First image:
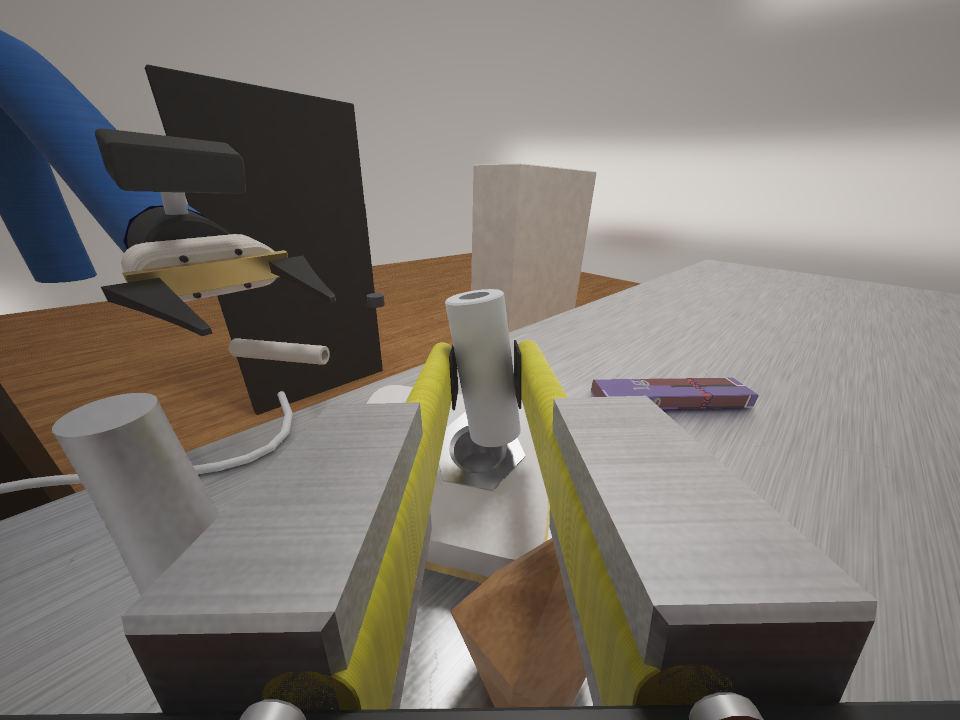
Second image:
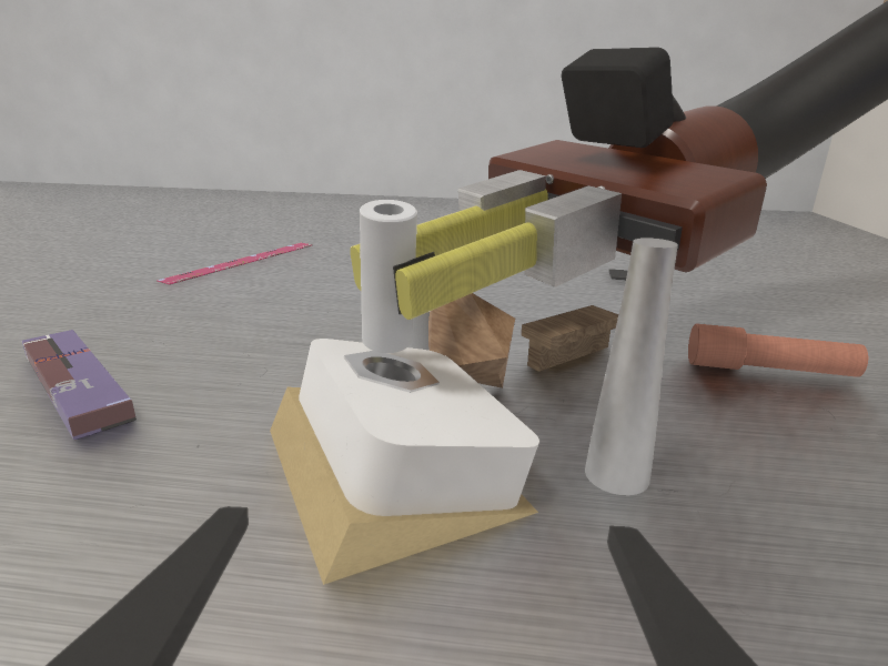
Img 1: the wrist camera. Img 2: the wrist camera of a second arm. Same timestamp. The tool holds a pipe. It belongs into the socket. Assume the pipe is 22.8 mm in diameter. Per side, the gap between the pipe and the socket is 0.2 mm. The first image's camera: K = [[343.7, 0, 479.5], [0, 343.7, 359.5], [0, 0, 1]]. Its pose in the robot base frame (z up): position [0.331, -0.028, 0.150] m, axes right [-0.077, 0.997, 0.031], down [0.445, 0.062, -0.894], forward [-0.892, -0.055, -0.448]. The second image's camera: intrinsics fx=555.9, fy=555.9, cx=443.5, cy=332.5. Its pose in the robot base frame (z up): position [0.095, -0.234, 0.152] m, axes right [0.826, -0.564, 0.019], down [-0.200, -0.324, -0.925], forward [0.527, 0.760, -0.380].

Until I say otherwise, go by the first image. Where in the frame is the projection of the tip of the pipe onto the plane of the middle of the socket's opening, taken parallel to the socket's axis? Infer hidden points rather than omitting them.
(495, 445)
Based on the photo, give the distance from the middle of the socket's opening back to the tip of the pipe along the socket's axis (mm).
11 mm
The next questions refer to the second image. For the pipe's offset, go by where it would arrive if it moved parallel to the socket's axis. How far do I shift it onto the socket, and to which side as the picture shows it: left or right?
5 mm to the right
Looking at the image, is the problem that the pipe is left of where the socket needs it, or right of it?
It's left of it.
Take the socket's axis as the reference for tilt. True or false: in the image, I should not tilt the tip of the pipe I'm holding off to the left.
False
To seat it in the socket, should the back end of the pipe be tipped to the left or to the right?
right
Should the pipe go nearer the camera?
Yes
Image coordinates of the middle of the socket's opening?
(391, 368)
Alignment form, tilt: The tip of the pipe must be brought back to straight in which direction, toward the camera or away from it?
The tip must be brought back 18° toward the camera.
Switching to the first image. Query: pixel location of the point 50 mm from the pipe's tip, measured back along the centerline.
(478, 325)
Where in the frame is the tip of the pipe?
(495, 431)
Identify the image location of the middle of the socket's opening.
(477, 446)
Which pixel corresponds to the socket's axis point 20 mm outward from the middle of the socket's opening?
(476, 420)
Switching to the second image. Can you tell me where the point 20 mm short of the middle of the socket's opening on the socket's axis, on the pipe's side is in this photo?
(402, 327)
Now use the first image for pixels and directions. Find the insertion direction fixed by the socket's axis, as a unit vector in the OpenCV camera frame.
[0.03, 0.74, 0.67]
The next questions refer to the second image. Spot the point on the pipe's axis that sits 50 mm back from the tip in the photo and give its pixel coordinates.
(388, 236)
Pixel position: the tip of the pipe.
(387, 338)
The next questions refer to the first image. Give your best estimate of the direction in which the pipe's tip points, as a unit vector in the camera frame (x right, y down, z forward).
[0.15, 0.92, 0.37]
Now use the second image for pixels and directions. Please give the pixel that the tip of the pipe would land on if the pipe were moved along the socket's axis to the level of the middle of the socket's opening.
(381, 361)
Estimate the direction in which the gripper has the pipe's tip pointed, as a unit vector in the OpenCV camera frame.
[-0.06, 0.83, 0.55]
